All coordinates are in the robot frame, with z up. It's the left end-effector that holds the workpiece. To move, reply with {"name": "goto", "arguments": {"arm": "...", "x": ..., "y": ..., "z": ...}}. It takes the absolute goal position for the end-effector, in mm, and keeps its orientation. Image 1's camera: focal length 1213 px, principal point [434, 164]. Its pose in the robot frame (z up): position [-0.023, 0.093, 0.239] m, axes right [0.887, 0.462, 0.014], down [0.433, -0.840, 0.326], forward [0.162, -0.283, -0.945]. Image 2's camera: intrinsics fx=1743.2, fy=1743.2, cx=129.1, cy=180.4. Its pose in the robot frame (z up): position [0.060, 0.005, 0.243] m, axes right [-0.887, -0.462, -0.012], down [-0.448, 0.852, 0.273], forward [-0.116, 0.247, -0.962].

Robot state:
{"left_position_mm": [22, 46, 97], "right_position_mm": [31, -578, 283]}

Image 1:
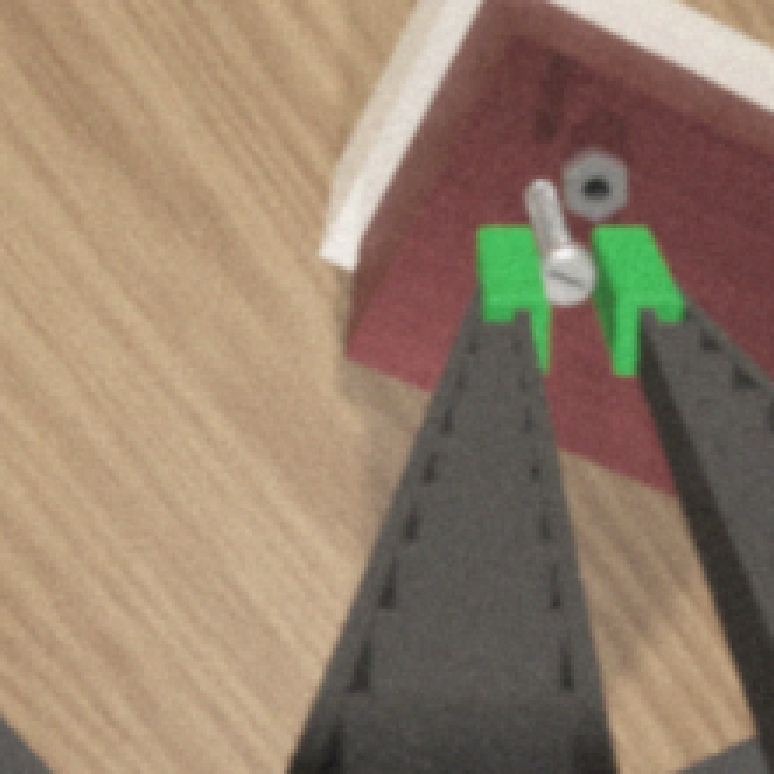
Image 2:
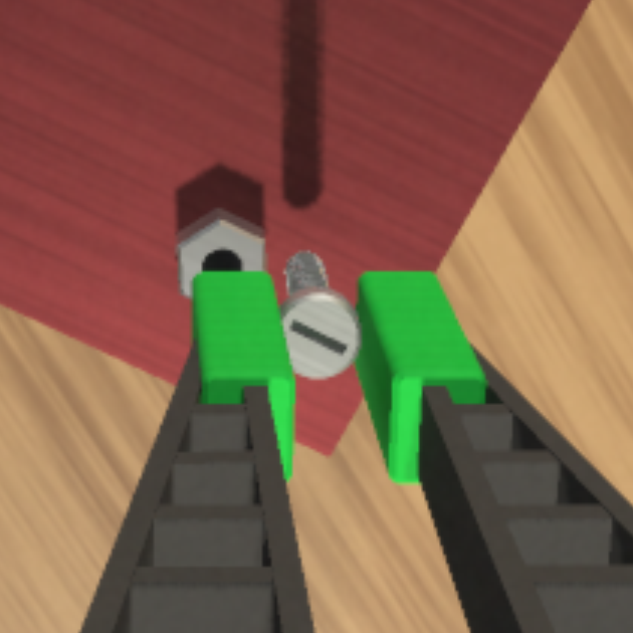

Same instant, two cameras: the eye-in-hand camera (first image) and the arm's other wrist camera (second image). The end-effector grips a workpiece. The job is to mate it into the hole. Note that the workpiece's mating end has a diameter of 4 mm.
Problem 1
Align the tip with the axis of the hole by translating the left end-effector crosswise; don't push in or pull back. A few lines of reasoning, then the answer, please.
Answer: Now at [22, 46, 97]
Move by [7, 4, 0]
x: 22 + 7 = 29
y: 46 + 4 = 50
z: 97 + 0 = 97
=> {"name": "goto", "arguments": {"arm": "left", "x": 29, "y": 50, "z": 97}}
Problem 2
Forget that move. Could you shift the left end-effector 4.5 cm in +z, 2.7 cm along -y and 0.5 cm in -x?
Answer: {"name": "goto", "arguments": {"arm": "left", "x": 17, "y": 19, "z": 142}}
